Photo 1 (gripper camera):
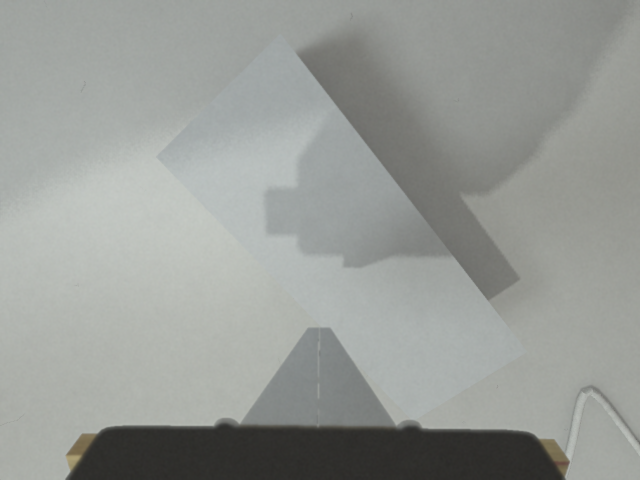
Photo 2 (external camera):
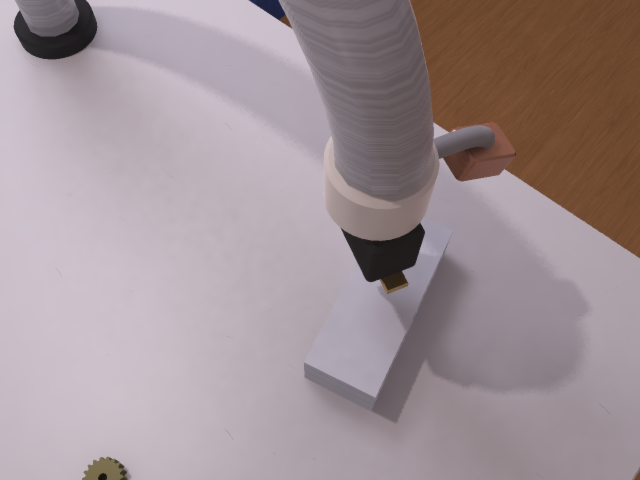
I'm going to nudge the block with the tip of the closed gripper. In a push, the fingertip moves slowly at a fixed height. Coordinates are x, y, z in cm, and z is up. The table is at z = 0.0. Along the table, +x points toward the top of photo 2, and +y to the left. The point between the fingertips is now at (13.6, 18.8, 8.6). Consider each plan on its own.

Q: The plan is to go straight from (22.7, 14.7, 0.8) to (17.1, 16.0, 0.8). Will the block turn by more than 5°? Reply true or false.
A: false

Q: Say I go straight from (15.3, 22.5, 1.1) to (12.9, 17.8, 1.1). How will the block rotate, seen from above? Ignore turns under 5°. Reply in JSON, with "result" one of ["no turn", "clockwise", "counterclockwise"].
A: {"result": "no turn"}

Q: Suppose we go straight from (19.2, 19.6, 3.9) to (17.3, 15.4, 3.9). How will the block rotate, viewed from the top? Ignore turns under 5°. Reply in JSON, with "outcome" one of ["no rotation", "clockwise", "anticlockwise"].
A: {"outcome": "clockwise"}
